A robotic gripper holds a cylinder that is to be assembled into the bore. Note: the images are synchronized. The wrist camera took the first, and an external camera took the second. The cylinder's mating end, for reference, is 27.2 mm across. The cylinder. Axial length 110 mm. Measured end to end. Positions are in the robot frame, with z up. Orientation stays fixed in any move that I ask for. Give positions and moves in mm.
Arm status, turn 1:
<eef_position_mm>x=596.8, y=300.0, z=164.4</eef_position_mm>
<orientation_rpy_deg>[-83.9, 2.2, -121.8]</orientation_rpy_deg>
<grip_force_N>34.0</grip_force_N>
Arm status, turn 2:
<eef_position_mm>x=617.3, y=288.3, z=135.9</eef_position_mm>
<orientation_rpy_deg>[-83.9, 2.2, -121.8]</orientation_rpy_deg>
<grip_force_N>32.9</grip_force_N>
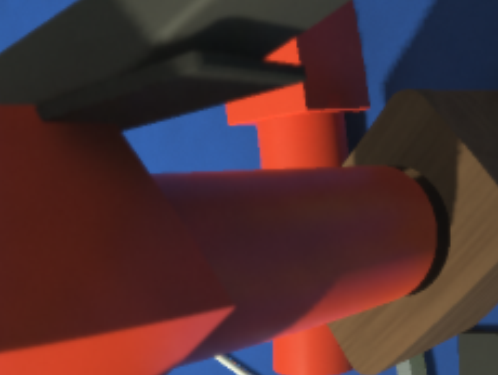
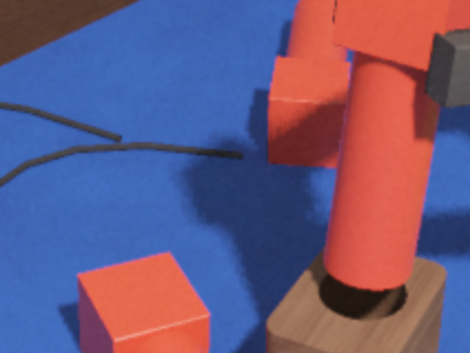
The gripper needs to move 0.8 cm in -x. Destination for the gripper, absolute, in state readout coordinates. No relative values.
x=609.3, y=288.3, z=135.9
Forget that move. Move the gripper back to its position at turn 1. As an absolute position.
x=596.8, y=300.0, z=164.4
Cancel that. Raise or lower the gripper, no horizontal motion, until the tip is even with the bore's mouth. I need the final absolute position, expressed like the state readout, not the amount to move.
x=617.3, y=288.3, z=126.5
